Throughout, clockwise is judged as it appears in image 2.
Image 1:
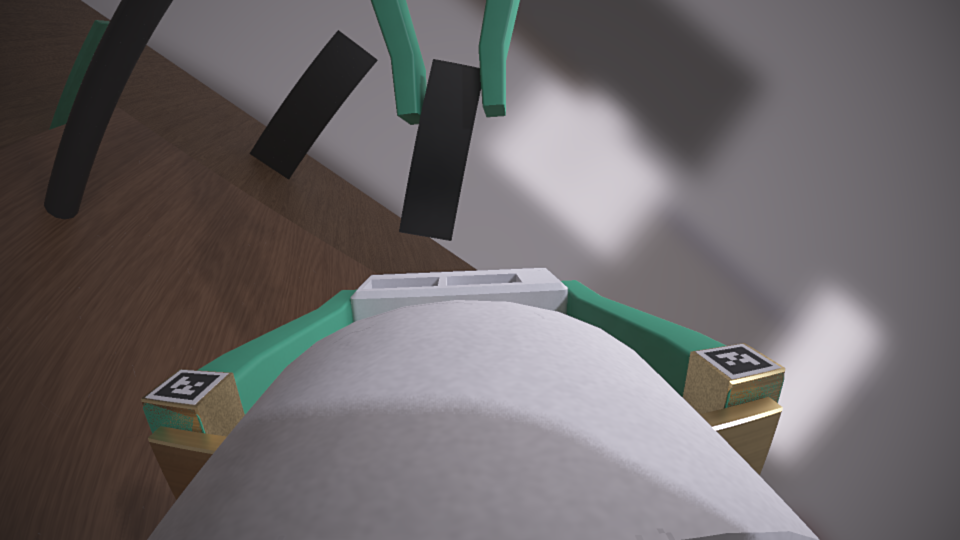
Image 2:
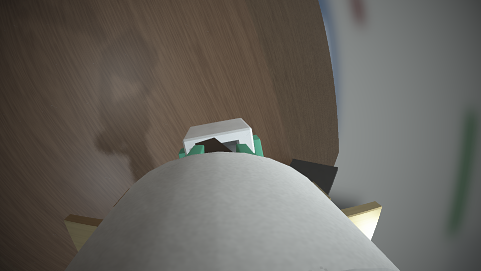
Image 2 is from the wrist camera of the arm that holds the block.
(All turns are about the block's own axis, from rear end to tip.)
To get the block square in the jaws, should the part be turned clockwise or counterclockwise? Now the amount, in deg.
Clockwise, 13 deg

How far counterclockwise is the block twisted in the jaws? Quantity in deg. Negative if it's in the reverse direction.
13
